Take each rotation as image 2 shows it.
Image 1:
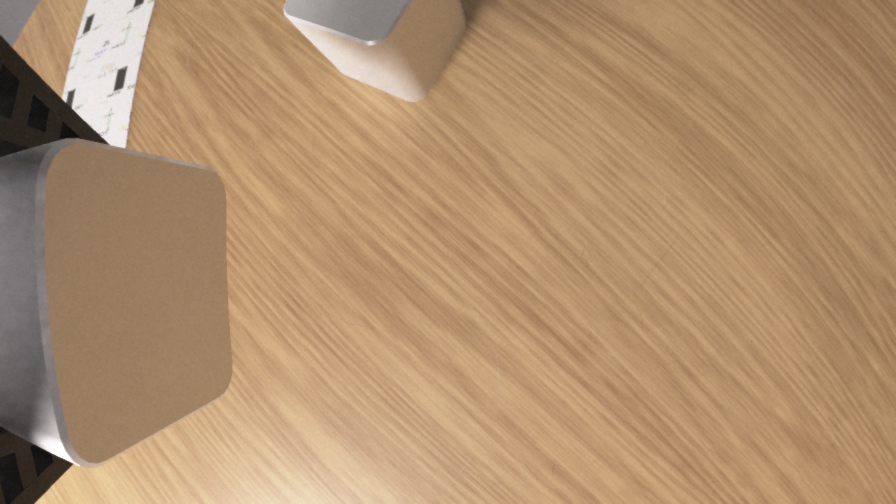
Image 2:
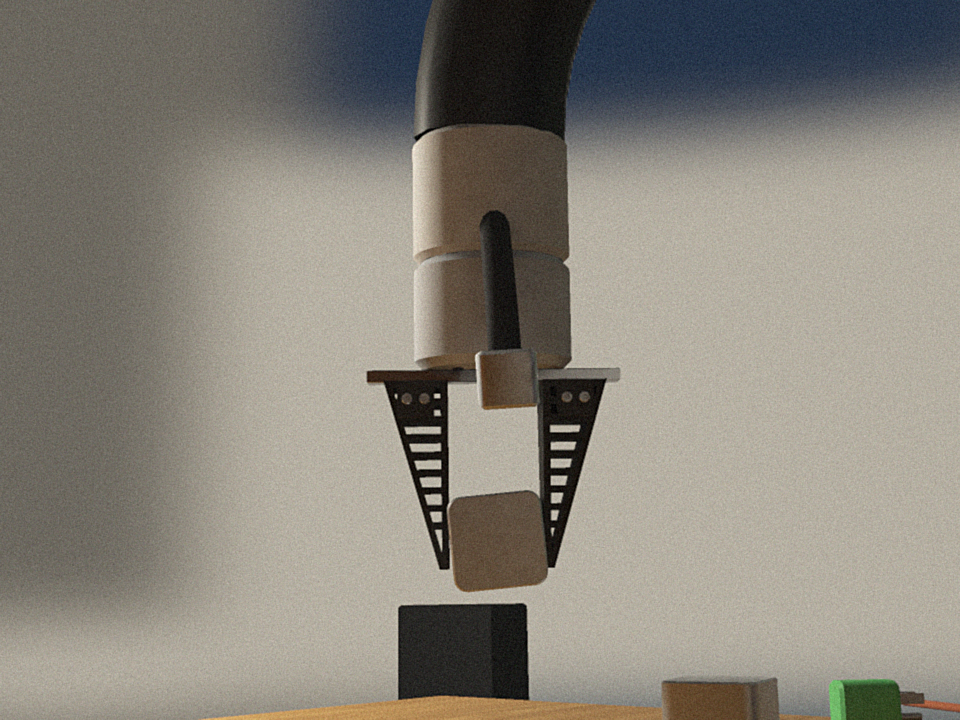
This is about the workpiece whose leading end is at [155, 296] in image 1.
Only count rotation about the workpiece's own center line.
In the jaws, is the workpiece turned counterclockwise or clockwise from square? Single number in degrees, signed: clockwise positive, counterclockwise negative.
-5.0
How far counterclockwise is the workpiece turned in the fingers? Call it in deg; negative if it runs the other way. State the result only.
5.0
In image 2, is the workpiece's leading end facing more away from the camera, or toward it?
toward
